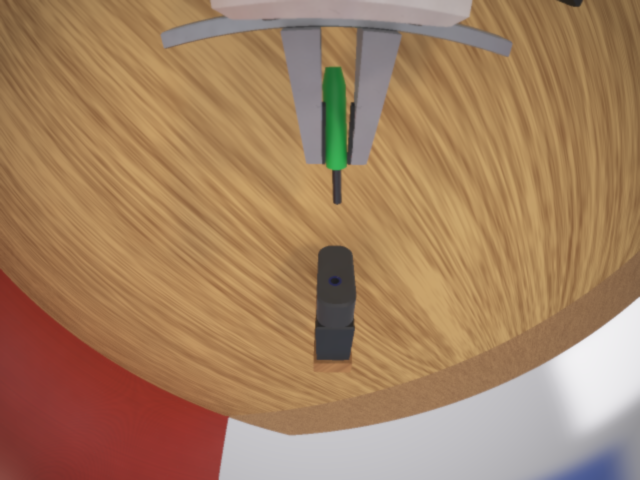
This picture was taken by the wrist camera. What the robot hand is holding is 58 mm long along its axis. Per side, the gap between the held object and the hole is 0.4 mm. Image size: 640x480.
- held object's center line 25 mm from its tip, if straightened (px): [339, 149]
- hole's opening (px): [335, 280]
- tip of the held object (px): [337, 203]
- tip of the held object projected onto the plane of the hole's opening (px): [334, 276]
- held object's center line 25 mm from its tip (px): [336, 149]

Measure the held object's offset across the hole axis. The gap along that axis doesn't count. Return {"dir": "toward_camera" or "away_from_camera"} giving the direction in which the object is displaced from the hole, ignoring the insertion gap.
{"dir": "away_from_camera"}

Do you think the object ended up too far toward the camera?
No
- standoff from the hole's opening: 46.8 mm
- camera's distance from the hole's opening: 14.7 cm

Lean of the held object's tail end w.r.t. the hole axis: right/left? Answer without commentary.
left
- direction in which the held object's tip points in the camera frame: [0.05, 0.78, 0.62]
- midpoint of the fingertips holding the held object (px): [336, 161]
